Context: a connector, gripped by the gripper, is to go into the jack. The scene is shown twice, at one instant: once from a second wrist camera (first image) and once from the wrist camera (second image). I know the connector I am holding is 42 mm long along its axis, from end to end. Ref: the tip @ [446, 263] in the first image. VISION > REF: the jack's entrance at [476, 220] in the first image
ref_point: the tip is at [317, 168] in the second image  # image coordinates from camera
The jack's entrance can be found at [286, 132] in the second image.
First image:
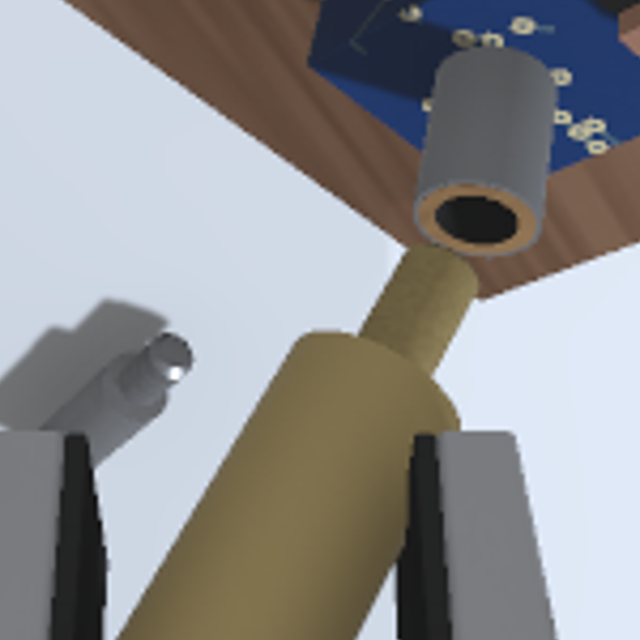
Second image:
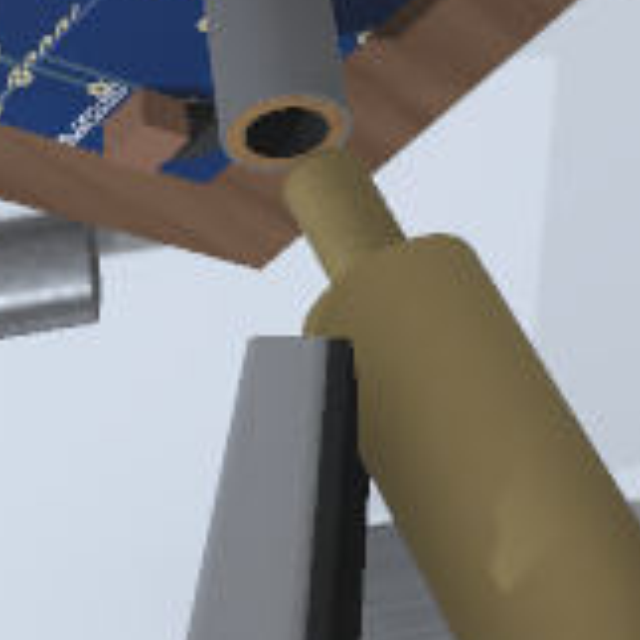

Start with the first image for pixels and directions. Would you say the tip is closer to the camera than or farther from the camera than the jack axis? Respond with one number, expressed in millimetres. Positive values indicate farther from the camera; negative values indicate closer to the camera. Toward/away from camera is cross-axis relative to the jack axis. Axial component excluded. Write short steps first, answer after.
The first image: tip at [446, 263], jack at [476, 220]
The second image: tip at [317, 168], jack at [286, 132]
Let g be the gap along the axis, d the offset away from the first image's camera, and s the offset to the right in the first image
s ≈ -1.6 mm
In the first image it looks 3.2 mm out along the axis: 0.82 g + 0.58 d + 0.01 s = 3.2
In the second image it looks 2.6 mm out along the axis: 0.81 g - 0.58 d + 0.01 s = 2.6
Solving: g = 3.6 mm, d = 0.5 mm
=> 0.5

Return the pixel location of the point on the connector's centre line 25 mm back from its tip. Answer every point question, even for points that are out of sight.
[270, 579]

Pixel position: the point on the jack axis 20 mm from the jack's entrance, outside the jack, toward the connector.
[438, 487]

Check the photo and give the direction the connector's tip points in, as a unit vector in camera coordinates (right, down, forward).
[0.48, -0.68, 0.55]

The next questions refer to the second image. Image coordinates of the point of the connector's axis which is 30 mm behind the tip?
[539, 565]

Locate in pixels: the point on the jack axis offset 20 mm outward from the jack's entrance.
[325, 404]

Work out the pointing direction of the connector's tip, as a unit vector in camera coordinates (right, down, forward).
[-0.48, -0.64, 0.60]

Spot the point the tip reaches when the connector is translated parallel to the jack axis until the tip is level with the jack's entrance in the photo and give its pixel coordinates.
[310, 124]

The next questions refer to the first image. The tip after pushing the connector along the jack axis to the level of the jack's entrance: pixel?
[452, 220]

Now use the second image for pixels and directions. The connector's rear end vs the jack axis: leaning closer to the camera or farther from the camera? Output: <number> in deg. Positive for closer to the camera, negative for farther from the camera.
0
